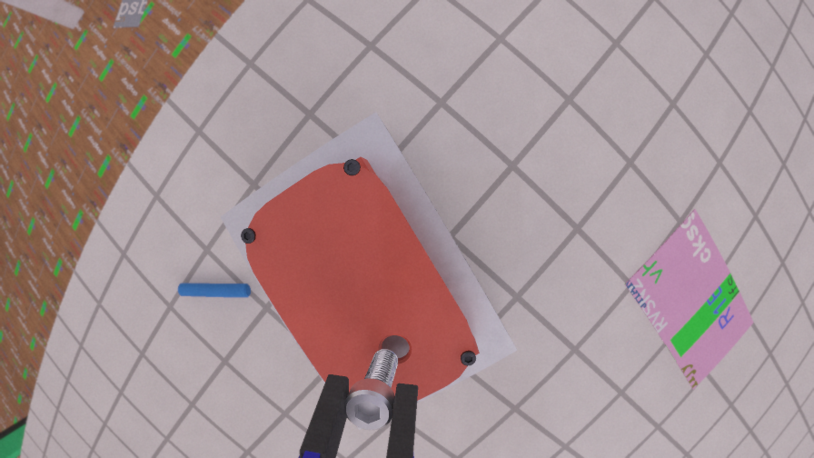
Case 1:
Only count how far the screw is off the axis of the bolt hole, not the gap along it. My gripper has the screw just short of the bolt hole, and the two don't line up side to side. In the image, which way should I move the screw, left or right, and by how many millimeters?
Right, 2 mm
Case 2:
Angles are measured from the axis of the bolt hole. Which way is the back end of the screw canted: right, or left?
It's canted left.
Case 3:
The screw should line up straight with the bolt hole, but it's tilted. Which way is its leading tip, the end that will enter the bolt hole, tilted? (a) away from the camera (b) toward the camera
b
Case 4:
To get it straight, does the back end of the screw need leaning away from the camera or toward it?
Toward the camera
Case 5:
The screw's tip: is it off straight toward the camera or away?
Toward, by 3°.
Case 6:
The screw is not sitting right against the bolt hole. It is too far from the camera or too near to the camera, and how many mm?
Too far from the camera, by 4 mm.
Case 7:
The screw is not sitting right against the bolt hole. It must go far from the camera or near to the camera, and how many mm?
Near to the camera, by 4 mm.
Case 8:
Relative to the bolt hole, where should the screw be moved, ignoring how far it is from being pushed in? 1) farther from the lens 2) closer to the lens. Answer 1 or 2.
2
